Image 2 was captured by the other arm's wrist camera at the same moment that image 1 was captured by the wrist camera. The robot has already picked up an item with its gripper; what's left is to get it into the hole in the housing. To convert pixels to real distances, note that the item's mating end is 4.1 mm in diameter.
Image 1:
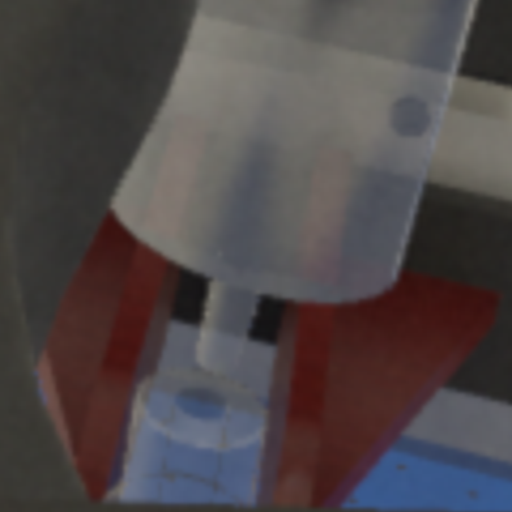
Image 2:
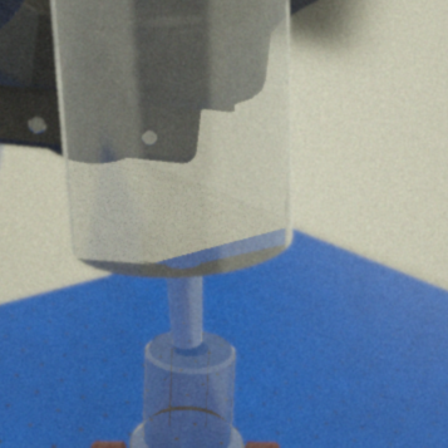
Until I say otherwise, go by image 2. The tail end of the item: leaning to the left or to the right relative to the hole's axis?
left
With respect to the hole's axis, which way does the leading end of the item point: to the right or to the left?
right
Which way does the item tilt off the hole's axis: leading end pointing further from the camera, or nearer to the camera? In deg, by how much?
5 degrees further
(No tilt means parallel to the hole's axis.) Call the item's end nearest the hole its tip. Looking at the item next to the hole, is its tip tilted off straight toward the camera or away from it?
Its tip is tilted off away from the camera.
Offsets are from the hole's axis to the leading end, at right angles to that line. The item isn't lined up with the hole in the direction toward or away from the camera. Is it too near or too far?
Too near
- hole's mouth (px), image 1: (202, 403)
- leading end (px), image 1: (215, 363)
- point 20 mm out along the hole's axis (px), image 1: (240, 181)
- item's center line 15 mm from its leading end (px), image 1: (260, 196)
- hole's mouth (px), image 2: (190, 347)
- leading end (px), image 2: (187, 340)
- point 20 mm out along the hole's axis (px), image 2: (196, 180)
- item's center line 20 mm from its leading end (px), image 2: (178, 166)
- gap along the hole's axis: 2.1 mm
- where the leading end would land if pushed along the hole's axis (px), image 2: (186, 359)
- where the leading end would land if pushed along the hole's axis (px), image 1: (211, 385)
